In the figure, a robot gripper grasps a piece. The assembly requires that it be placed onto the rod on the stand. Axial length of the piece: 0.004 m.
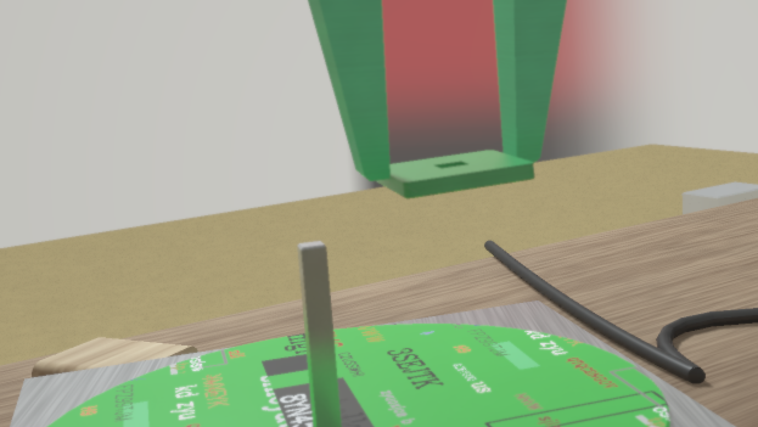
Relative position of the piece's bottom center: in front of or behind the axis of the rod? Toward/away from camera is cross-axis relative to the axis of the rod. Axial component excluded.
Behind

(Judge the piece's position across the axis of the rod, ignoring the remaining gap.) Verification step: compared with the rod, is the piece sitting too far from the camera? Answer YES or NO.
YES

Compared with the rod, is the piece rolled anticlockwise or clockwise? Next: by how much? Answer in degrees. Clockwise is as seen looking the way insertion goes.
0.0°

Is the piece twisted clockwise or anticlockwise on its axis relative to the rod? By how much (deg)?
0.0°

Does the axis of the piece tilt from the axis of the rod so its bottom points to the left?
No

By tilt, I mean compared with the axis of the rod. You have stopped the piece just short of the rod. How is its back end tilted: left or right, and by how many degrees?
Left, 2.4°

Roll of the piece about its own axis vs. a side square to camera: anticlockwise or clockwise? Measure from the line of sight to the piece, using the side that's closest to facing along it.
Anticlockwise

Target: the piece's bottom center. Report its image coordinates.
(453, 180)

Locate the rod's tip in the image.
(311, 244)

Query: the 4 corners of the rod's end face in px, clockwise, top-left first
(299, 243), (320, 240), (323, 244), (302, 247)

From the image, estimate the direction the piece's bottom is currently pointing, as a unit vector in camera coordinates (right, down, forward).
[0.09, 0.98, 0.16]

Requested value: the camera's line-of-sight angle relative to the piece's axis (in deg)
80.8

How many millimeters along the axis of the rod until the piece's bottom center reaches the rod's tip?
12 mm

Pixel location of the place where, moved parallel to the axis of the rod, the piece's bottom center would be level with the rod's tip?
(455, 225)
